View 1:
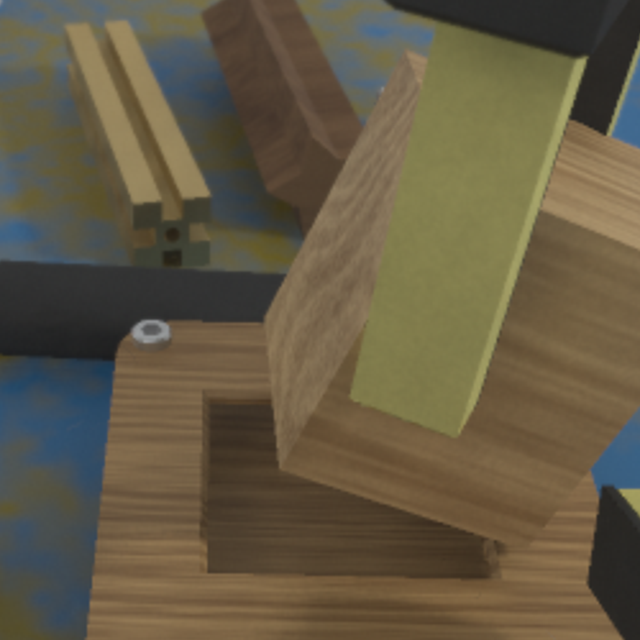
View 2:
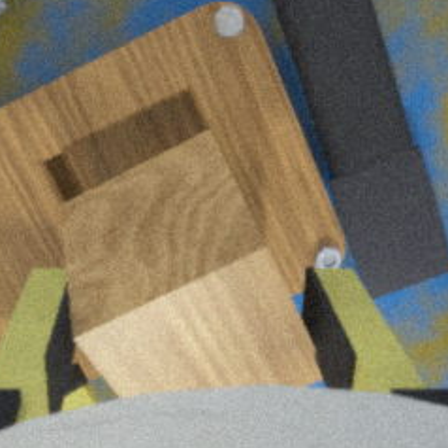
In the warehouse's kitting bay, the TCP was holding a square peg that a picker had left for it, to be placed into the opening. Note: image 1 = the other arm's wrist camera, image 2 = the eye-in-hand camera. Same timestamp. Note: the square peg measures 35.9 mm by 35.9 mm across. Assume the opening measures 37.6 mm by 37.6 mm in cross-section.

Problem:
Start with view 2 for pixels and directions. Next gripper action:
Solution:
Swing the square peg's tail end 12° left and 18° up in the image, pivoting on its leading end. Shift the square peg 4.5 mm left and 4.6 mm up in the image. Then slide it straight in.

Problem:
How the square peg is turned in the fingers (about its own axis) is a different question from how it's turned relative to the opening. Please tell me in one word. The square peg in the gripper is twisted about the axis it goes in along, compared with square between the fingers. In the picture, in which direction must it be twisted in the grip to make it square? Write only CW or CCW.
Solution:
CW

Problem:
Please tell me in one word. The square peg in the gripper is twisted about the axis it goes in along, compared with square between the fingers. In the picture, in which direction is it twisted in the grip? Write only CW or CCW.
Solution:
CCW
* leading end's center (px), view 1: (388, 427)
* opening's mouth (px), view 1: (340, 476)
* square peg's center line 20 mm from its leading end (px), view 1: (461, 312)
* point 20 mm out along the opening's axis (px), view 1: (355, 362)
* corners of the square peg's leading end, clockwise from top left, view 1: (264, 317), (476, 393), (526, 550), (279, 469)
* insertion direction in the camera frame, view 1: [-0.01, 0.73, 0.68]
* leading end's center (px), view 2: (168, 228)
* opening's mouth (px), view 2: (150, 201)
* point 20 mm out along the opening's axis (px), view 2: (145, 223)
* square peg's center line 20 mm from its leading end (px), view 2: (185, 282)
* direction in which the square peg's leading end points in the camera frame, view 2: [-0.17, -0.61, 0.77]
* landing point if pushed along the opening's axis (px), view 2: (169, 220)
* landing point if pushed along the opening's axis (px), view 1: (381, 468)

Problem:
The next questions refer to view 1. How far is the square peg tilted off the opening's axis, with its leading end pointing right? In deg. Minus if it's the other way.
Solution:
-21
